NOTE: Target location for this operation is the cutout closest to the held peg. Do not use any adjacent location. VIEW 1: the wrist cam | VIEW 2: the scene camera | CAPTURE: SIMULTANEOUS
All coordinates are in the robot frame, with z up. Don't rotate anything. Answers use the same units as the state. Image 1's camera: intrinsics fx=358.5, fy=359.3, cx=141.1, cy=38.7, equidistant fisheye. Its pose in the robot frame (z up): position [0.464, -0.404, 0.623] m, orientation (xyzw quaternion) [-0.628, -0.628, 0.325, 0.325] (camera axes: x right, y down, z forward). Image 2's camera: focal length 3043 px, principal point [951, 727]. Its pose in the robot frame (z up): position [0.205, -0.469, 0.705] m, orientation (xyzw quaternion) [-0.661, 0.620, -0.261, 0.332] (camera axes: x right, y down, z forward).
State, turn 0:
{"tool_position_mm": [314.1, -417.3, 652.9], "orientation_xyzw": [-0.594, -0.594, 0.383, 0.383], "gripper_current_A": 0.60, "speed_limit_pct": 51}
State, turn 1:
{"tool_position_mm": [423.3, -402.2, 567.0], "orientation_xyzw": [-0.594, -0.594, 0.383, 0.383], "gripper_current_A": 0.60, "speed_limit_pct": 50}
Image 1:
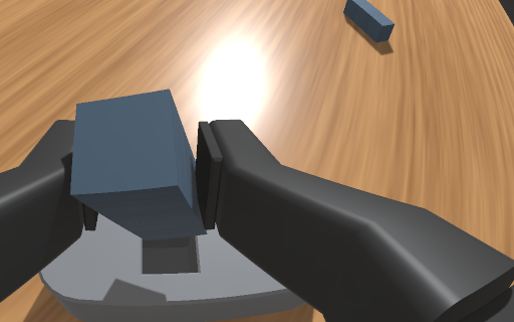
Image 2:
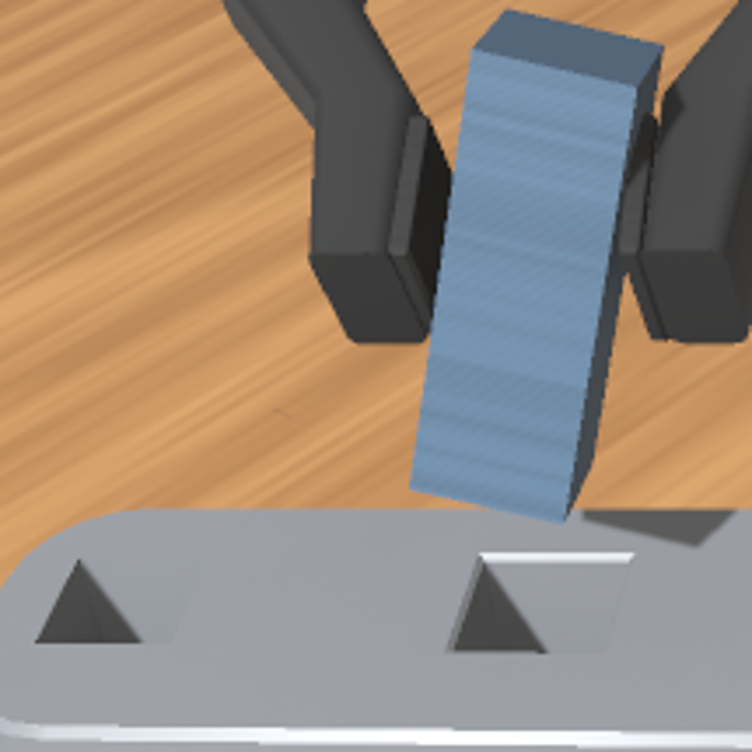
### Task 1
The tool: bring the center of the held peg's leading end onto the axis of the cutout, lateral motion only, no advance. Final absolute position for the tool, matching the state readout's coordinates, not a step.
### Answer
[426.7, -402.4, 567.0]

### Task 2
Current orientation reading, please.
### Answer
[-0.594, -0.594, 0.383, 0.383]

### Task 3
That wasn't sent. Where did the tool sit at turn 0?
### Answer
[314.1, -417.3, 652.9]
